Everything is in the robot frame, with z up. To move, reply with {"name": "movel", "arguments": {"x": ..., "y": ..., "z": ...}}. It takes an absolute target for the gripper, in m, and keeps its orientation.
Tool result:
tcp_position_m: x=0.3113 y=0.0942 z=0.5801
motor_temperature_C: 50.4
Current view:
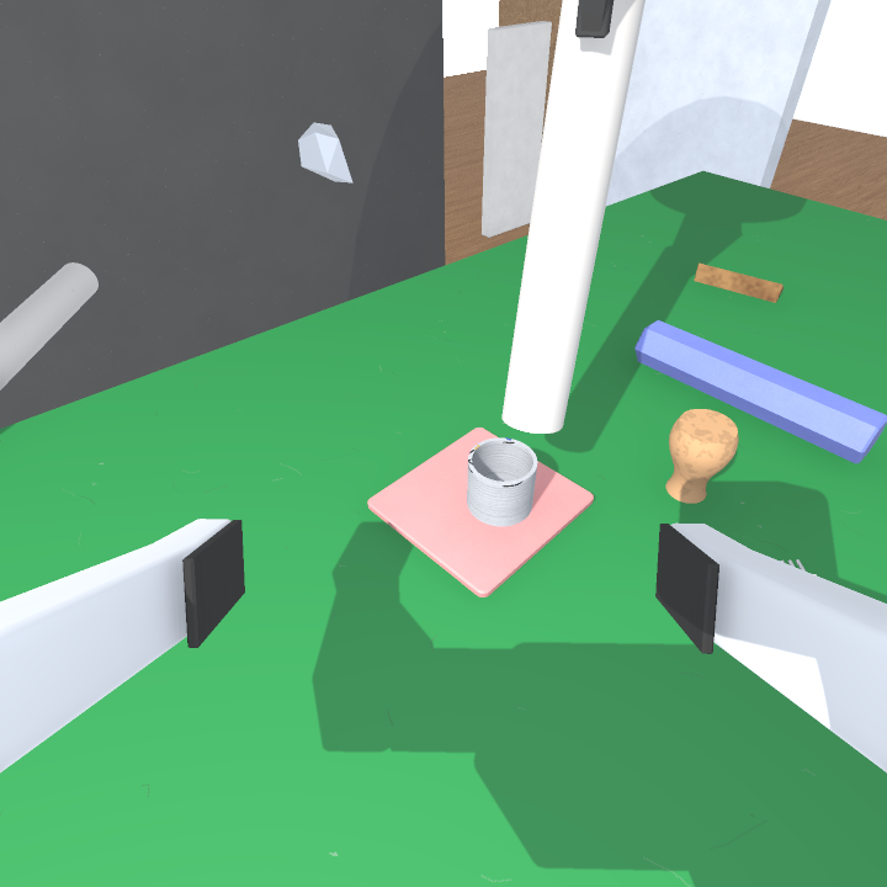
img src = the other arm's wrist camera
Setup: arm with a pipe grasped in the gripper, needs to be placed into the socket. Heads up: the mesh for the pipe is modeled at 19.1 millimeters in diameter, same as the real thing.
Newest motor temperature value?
50.4 C
